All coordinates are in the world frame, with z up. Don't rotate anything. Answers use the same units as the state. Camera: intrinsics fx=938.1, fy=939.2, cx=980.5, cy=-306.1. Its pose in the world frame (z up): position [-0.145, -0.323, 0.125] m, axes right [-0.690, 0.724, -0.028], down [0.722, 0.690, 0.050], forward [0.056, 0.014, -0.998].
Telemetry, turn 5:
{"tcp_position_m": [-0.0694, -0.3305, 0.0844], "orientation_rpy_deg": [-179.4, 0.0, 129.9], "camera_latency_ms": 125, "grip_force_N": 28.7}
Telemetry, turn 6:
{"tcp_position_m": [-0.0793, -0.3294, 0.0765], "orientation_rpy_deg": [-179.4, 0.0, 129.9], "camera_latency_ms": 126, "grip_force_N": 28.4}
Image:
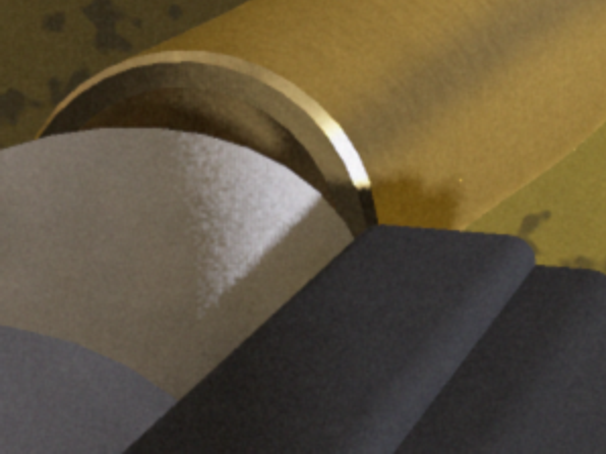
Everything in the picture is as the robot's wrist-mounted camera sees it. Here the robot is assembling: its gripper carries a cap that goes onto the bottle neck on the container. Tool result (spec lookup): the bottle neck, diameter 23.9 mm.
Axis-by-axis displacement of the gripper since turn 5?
[-0.0099, 0.0011, -0.0079]

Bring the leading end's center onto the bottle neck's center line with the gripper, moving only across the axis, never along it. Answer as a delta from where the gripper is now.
[-0.0033, -0.0024, 0.0000]

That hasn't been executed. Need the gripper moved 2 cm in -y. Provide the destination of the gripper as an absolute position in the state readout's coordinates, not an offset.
[-0.0793, -0.3494, 0.0765]
